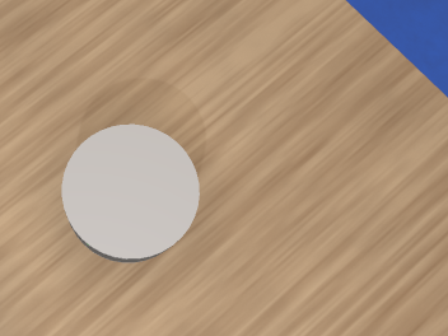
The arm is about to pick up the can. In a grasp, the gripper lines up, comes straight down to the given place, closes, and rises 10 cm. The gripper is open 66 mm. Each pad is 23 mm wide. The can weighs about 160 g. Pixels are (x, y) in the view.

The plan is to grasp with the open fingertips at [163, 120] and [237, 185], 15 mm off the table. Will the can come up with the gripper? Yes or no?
No
